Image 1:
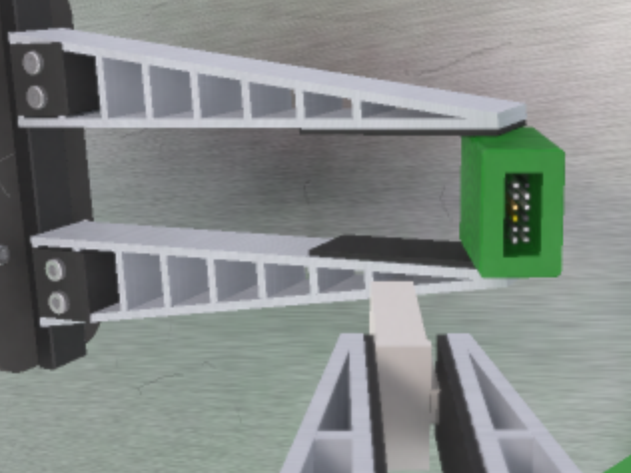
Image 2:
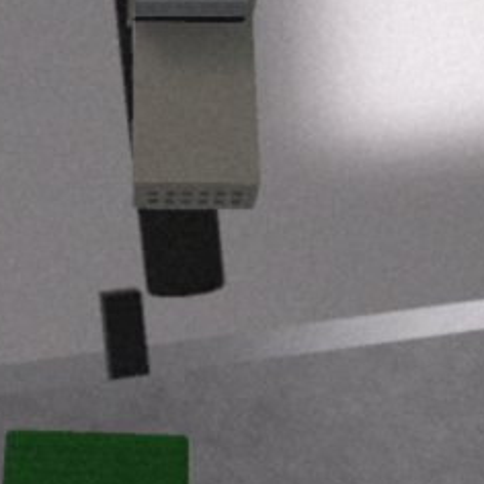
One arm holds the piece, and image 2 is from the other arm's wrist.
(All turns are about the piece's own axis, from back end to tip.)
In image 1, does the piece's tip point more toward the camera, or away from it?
away
